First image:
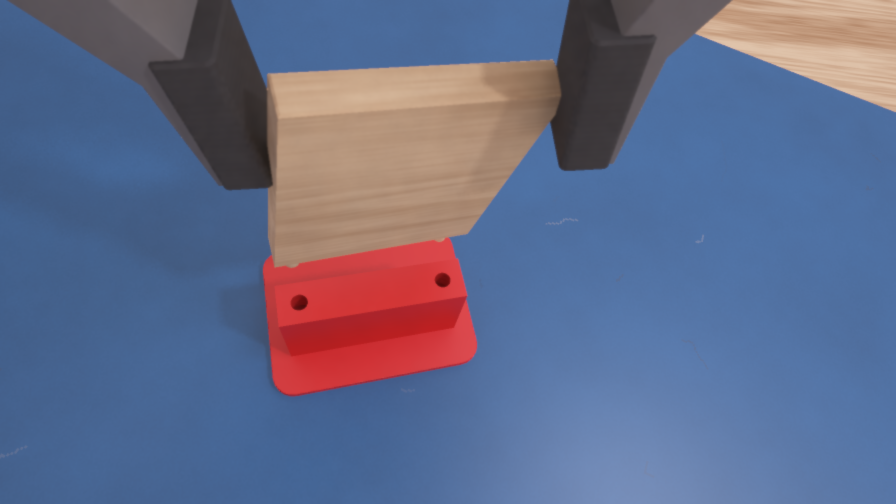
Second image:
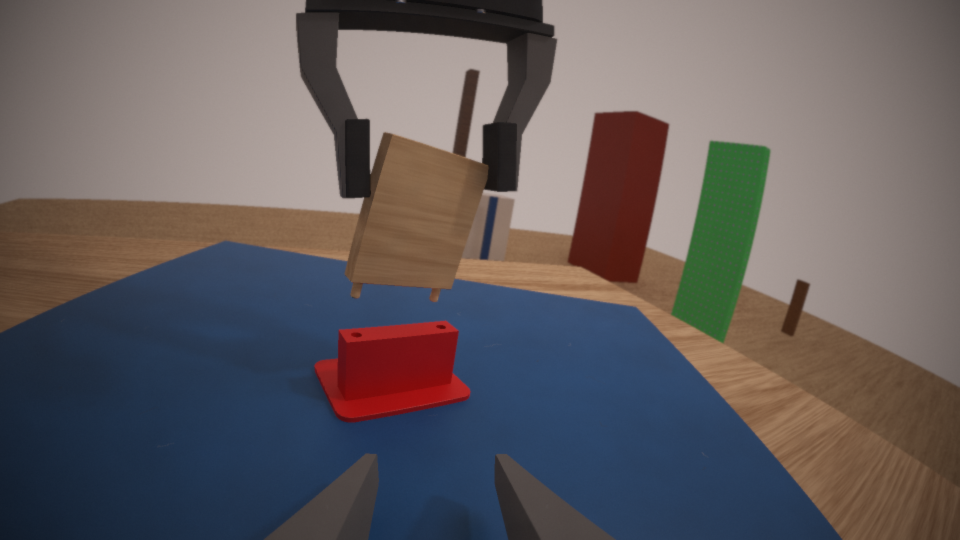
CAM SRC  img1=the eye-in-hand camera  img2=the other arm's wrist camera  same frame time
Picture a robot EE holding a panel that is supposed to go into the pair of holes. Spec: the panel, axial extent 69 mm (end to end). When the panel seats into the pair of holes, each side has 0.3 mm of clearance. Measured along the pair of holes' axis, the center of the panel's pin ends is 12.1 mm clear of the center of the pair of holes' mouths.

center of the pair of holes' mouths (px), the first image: (372, 290)
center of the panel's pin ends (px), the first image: (368, 248)
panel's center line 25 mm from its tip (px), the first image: (384, 205)
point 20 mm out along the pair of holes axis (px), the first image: (373, 261)
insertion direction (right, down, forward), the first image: [-0.13, 0.45, 0.89]
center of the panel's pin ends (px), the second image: (396, 299)
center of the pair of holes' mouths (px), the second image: (400, 330)
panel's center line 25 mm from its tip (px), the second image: (411, 247)
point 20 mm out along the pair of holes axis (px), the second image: (405, 288)
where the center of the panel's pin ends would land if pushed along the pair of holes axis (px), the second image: (393, 323)
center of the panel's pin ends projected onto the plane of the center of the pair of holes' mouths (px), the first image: (368, 266)

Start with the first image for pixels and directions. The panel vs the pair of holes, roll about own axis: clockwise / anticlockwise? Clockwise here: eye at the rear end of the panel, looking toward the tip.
anticlockwise

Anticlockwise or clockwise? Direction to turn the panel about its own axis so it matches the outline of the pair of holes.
clockwise

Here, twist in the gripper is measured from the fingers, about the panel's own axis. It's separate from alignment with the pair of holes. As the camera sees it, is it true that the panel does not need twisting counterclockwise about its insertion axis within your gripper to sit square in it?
Yes

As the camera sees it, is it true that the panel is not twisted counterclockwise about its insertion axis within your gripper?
No

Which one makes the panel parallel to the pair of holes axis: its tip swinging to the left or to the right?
right

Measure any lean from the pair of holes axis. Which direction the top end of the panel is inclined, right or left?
It is inclined to the right.

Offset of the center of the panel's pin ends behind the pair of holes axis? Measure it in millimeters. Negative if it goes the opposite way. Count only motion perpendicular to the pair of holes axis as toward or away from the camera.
8

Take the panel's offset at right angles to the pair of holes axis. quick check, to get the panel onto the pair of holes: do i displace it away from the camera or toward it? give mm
toward the camera, 8 mm

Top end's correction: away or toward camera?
away

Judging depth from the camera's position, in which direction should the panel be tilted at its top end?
Away from the camera's position

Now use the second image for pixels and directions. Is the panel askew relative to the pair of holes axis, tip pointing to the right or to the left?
left
